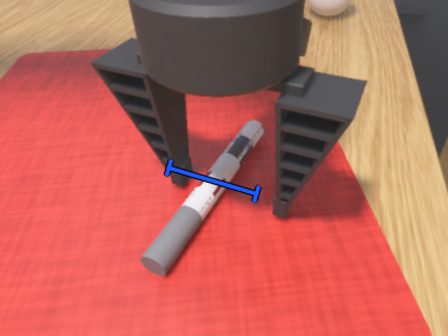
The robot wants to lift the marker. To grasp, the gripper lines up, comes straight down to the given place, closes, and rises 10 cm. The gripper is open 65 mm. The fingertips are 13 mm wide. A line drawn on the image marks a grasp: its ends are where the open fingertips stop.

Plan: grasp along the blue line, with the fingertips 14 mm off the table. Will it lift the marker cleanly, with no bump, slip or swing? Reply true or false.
false
